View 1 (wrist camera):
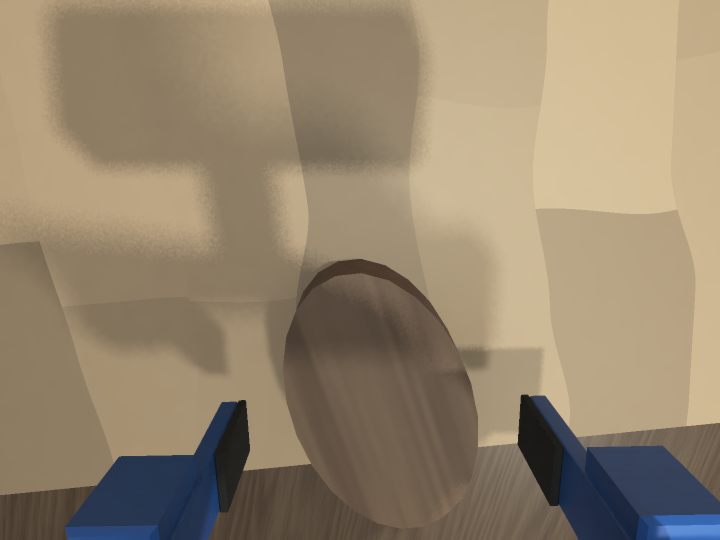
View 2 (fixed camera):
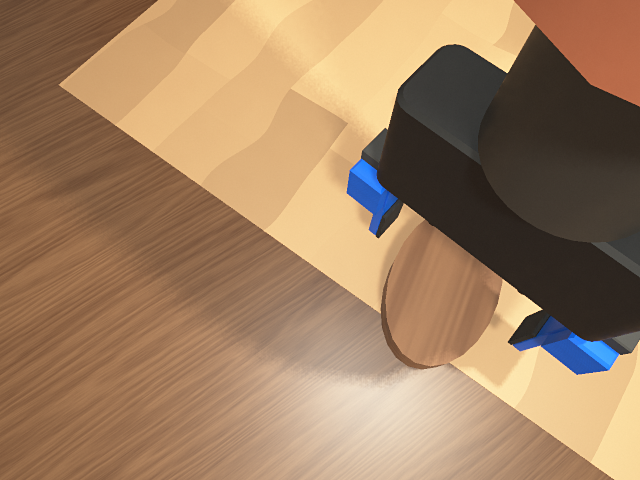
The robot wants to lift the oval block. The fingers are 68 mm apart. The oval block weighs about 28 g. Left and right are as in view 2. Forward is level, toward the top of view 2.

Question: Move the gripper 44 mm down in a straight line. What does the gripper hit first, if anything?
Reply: The table
